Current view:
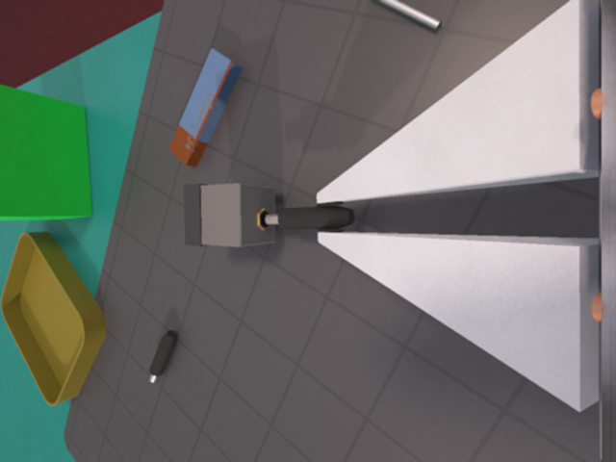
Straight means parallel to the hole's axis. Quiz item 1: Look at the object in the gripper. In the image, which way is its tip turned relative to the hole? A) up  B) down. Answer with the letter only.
B
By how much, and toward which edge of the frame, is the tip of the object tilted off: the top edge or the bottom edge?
2.1° toward the bottom edge
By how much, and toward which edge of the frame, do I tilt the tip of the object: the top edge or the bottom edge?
2.1° toward the top edge
